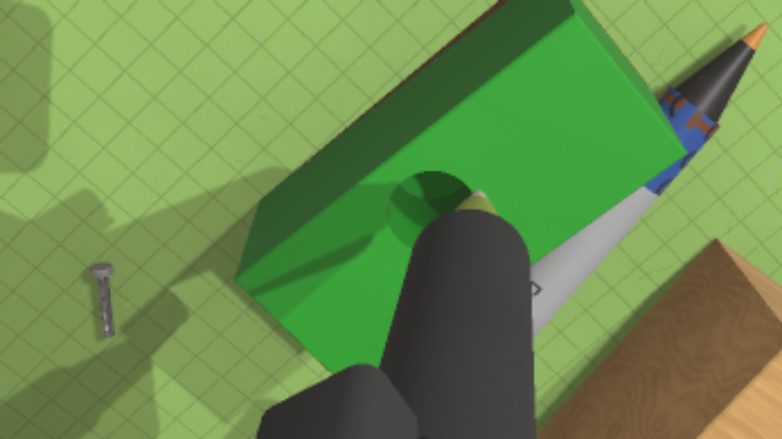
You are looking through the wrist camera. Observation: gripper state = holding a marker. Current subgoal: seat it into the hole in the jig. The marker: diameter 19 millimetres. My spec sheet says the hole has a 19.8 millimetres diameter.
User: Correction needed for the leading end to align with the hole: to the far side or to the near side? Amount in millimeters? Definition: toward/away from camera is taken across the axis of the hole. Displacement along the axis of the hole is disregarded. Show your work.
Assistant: Leading end at (478, 194), hole at (432, 212)
Gap along the axis ≈ 22.5 mm
Pushed straight in, it lands at (473, 151)
Its miss has a component of 58.7 px to the near side
Scale that way ≈ 4.27 px/mm
Offset = 58.7 / 4.27 = 13.7 mm
So: Far side, 13.7 mm

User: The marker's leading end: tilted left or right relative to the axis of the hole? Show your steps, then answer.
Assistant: Leading end at (478, 194)
50 mm back along its center line: (467, 286)
If it were straight, that would be at (494, 330)
The difference has a component of 24.2 px left
At about 6.64 px/mm, that's 24.2 / 6.64 = 3.6 mm
Its tail end leans asin(3.6 / 50) = 4° that way, so its leading end points right
So: Right

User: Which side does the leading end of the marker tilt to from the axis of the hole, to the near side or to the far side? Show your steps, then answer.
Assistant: If it were straight, the marker would be seen about 25° from end-on
It's seen about 16° from end-on
Its tail end leans 25 - 16 = 9° to the near side, so its leading end points to the far side
So: Far side
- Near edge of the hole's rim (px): (429, 171)
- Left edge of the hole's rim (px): (387, 215)
